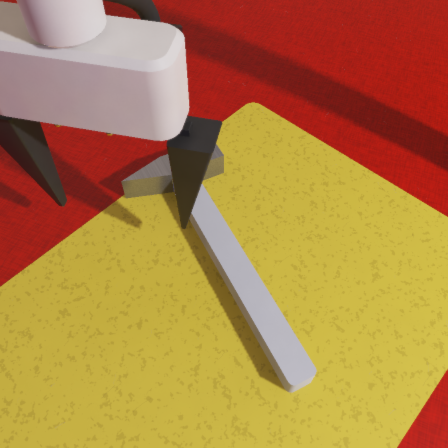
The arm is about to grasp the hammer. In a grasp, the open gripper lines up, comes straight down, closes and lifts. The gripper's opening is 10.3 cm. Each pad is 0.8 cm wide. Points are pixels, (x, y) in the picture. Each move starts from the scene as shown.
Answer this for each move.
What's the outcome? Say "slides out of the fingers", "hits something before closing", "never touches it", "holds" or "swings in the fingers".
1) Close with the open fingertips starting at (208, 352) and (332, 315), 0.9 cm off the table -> swings in the fingers
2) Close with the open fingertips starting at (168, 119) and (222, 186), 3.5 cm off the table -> never touches it
